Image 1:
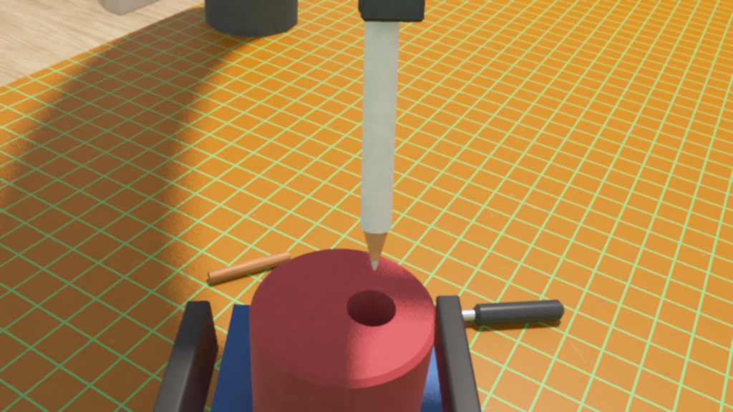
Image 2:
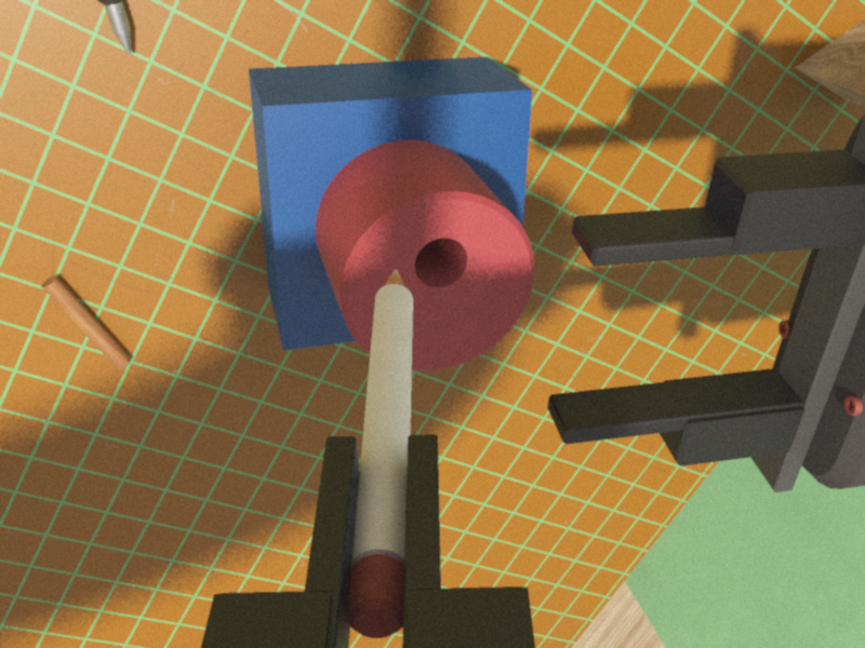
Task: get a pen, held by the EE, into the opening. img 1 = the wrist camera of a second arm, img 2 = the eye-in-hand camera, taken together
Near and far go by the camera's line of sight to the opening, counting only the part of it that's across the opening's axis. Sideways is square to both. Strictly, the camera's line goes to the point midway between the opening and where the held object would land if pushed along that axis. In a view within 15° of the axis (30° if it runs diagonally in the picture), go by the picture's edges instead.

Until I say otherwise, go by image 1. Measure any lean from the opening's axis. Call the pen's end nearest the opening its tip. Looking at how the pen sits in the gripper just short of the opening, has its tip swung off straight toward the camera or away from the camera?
Its tip has swung 15° toward the camera.

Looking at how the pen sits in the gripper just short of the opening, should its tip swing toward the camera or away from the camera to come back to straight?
Its tip should swing 15° away from the camera.

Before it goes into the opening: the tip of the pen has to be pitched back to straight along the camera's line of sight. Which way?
Away from the lens

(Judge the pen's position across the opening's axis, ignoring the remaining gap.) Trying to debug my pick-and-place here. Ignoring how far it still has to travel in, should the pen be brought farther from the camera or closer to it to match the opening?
Closer

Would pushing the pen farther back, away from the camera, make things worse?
Yes

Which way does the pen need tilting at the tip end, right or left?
Left
